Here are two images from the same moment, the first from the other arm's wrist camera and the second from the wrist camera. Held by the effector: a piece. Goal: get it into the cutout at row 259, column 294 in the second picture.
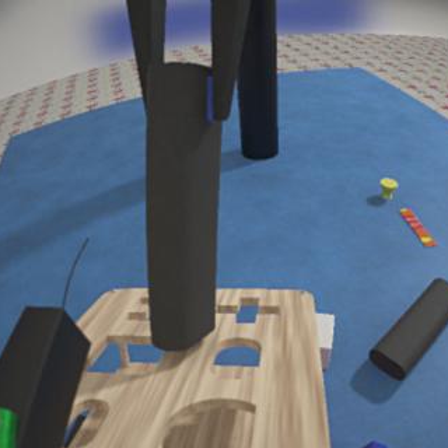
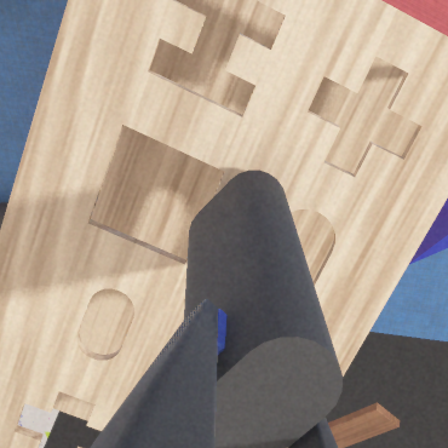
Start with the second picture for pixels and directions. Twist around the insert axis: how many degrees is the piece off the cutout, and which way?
21°, clockwise

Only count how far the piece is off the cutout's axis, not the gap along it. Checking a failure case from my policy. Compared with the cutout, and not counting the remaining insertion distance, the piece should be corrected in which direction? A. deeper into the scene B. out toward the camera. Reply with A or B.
A

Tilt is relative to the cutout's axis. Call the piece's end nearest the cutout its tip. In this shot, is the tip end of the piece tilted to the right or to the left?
It's tilted to the left.

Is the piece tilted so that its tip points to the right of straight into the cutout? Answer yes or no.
no

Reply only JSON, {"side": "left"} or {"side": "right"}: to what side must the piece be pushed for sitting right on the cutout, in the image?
{"side": "right"}

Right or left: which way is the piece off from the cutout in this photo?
It's off to the left.

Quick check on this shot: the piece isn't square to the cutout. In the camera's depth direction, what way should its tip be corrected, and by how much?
Away from the camera, 2°

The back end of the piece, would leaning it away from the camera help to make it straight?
No
